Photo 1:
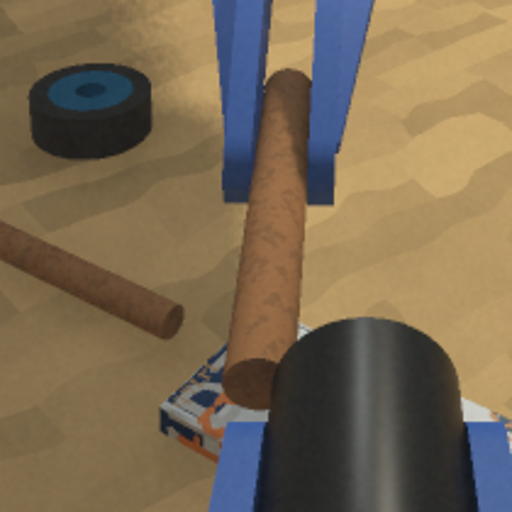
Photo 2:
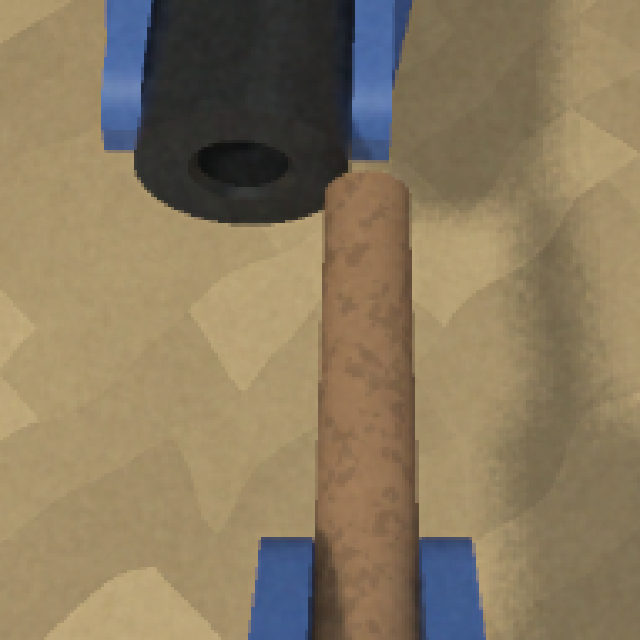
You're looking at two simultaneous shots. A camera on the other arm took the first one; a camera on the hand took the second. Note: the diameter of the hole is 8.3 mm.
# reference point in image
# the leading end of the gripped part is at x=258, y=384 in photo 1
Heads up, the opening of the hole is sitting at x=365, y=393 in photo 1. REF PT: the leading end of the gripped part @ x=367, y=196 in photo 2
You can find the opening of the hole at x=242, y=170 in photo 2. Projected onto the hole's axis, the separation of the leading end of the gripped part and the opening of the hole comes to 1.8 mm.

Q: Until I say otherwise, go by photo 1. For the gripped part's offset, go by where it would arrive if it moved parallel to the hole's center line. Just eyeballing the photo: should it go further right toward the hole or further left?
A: It should go further right.
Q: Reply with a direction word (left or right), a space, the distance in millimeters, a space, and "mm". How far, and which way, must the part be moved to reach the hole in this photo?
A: right 11.3 mm
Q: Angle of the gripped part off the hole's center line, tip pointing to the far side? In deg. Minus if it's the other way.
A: 5
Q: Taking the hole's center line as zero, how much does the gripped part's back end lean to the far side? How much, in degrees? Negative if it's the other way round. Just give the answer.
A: -5
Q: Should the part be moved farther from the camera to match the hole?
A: No
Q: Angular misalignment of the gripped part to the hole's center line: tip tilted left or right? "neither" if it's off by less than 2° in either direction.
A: neither
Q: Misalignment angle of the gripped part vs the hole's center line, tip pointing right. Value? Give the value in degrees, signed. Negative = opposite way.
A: 1
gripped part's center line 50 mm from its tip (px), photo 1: x=286, y=114
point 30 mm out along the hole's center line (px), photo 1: x=365, y=220
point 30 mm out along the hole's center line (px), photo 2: x=212, y=510
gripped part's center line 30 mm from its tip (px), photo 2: x=366, y=530
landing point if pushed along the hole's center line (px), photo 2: x=367, y=179
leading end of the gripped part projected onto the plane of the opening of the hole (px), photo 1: x=256, y=397
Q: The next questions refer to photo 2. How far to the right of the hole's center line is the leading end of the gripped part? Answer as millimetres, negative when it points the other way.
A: 11.4
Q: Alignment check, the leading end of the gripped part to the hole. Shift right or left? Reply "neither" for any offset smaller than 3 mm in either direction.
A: left
